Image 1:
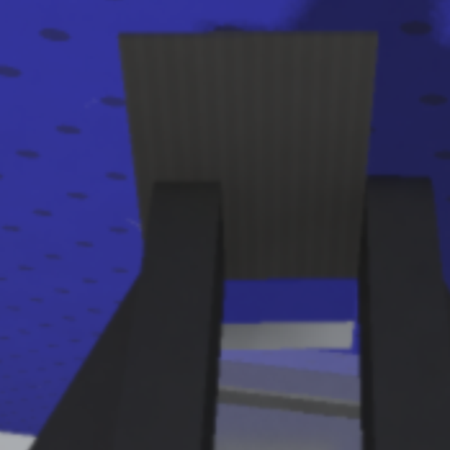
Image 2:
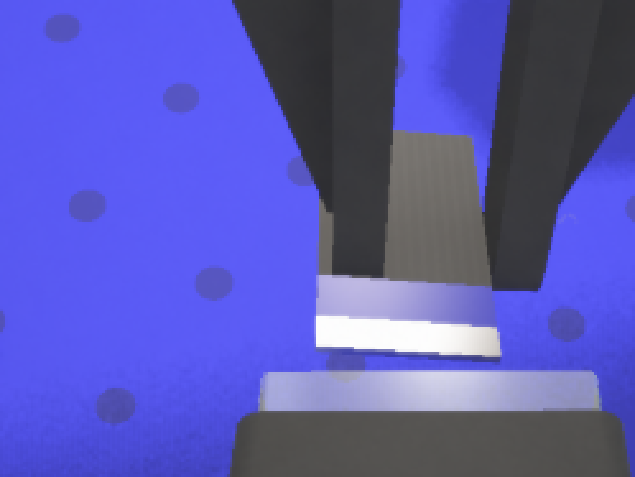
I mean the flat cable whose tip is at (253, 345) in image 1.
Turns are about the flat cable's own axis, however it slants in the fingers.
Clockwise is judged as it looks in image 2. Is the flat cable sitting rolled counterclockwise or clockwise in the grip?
Clockwise
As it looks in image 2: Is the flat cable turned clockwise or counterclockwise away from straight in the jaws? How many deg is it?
2 degrees clockwise
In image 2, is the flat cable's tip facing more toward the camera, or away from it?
Toward
